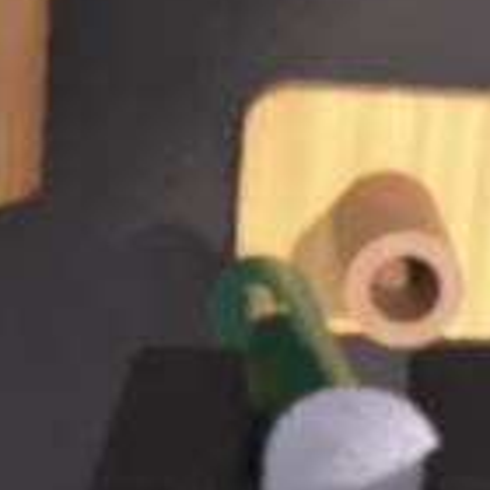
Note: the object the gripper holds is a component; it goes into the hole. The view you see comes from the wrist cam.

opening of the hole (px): (405, 289)
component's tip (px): (249, 272)
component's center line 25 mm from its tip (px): (269, 329)
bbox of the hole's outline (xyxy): [369, 255, 441, 324]
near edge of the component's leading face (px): (246, 255)
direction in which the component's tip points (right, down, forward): [-0.12, -0.14, 0.98]
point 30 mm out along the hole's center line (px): (432, 388)
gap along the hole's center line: 1 mm
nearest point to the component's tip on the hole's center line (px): (406, 292)
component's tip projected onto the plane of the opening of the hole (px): (248, 269)

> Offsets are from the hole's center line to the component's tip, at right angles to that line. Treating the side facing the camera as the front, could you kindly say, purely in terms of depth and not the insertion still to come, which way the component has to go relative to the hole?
Toward the back

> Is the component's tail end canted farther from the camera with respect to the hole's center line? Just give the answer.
no

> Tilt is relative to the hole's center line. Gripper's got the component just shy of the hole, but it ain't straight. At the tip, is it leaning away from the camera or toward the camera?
Away

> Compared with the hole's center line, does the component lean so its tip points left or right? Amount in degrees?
5° left

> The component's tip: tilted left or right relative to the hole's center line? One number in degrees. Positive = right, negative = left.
-5
